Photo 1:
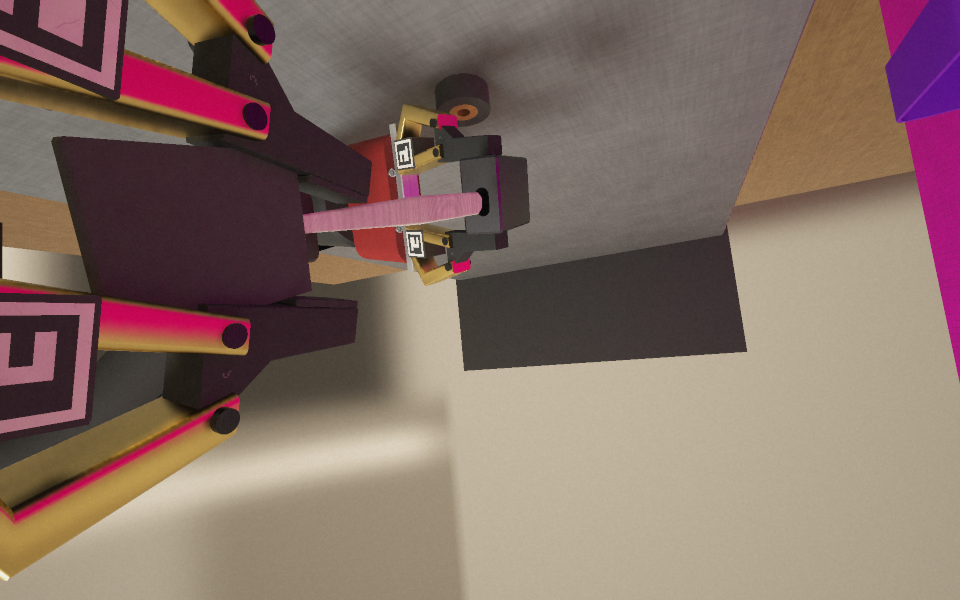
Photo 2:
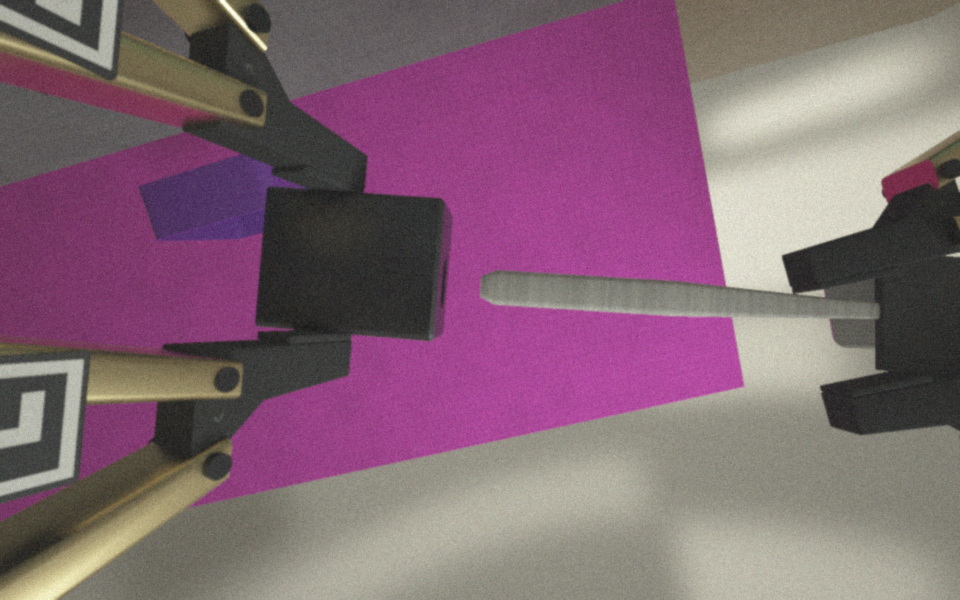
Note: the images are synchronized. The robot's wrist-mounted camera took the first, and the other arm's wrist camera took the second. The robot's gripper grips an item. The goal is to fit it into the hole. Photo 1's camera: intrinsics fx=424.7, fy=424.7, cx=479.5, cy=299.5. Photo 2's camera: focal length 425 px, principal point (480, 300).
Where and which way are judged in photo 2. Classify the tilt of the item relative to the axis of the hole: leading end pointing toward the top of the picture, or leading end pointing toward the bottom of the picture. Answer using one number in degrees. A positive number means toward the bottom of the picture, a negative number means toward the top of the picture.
1
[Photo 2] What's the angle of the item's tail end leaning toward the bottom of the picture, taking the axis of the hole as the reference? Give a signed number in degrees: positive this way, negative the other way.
-1
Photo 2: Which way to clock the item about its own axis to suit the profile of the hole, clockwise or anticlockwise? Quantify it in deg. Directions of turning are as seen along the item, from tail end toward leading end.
4° anticlockwise
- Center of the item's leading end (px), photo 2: (480, 286)
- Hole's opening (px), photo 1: (482, 202)
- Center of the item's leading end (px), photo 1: (479, 202)
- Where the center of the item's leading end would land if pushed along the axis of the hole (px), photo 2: (445, 283)
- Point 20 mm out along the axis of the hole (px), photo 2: (520, 289)
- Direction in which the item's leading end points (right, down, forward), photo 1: [0.39, -0.25, 0.89]
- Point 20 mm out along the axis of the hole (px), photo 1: (463, 205)
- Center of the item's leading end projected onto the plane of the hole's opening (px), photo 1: (488, 201)
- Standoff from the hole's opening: 9.5 mm
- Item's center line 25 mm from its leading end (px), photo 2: (575, 292)
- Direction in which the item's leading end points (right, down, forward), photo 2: [-1.00, -0.06, 0.04]
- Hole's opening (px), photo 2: (443, 282)
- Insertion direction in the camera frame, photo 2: [-1.00, -0.08, 0.05]
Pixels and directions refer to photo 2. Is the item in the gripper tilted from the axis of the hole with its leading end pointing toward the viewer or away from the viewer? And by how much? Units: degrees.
0°
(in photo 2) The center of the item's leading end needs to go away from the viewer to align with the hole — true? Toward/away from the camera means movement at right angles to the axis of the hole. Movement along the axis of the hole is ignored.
No
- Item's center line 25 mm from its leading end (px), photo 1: (454, 205)
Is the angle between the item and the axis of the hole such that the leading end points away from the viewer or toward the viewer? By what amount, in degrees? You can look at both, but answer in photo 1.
0°
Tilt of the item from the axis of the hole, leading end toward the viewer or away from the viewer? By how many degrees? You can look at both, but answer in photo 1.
0°
